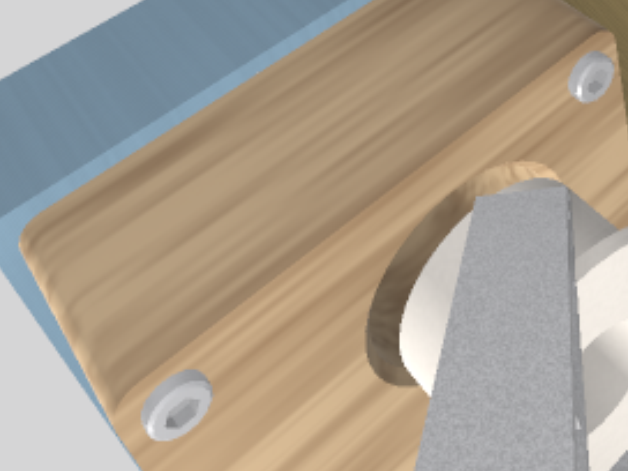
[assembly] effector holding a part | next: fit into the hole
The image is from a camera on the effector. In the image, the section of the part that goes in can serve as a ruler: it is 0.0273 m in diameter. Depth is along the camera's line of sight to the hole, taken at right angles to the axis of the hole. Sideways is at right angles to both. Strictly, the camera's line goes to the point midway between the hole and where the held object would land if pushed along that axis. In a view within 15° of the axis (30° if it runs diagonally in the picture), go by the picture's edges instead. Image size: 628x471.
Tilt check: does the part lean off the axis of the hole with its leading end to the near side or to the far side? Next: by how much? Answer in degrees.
0°

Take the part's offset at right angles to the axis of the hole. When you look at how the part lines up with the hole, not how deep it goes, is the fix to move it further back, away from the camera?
Yes

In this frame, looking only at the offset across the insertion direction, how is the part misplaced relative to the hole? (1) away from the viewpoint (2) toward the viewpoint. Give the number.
2
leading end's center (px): (495, 279)
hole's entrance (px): (473, 273)
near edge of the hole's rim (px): (426, 226)
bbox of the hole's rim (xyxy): [377, 172, 558, 376]
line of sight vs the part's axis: 58°
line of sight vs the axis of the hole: 57°
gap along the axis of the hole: 7 mm
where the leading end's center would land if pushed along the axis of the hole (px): (462, 246)
